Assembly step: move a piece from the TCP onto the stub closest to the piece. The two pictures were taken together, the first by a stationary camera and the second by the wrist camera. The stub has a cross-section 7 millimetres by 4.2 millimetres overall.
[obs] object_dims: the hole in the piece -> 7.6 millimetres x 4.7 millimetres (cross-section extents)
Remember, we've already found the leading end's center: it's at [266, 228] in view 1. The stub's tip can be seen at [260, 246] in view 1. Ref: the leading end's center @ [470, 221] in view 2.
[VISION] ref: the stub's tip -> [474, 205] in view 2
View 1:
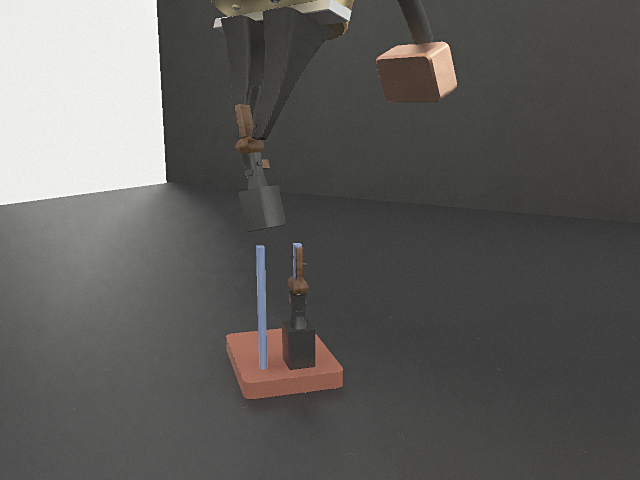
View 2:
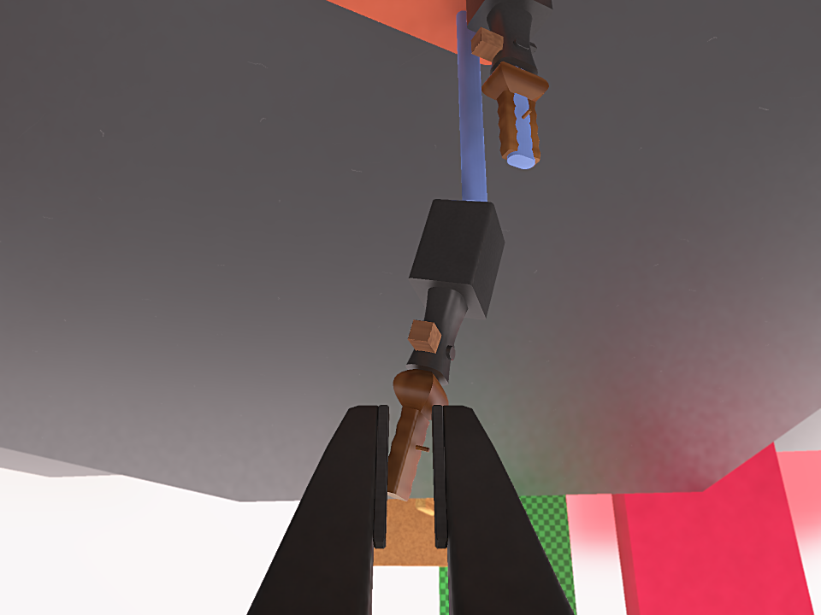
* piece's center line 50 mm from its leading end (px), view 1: [248, 138]
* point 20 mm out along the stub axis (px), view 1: [259, 209]
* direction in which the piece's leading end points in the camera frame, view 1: [0.19, 0.98, 0.02]
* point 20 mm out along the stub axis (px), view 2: [477, 272]
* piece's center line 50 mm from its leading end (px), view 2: [416, 412]
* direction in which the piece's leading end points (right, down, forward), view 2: [0.27, -0.89, 0.38]
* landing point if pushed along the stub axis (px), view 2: [468, 192]
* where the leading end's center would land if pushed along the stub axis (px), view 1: [266, 244]
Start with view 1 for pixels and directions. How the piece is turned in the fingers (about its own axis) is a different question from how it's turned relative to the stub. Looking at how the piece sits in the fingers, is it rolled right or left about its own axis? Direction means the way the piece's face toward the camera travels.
right
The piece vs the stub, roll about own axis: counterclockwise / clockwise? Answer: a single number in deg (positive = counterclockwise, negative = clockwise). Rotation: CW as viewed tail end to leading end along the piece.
-46
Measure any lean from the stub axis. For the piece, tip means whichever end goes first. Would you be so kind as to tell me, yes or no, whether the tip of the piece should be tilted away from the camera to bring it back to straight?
Yes
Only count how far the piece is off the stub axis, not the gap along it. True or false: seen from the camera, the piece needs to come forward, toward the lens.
True
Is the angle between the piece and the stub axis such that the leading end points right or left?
right
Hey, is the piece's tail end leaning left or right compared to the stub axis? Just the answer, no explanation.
left
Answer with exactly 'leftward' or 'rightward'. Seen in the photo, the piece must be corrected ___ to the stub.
leftward
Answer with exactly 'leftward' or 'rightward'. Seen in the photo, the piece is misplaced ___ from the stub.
rightward
